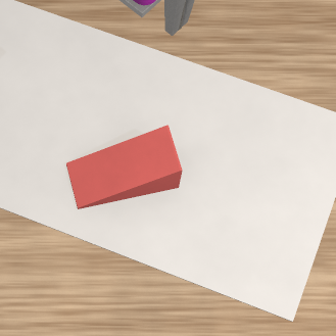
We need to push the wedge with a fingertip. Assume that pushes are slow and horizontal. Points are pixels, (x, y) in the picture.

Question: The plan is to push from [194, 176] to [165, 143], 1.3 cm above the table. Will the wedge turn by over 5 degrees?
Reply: Yes.
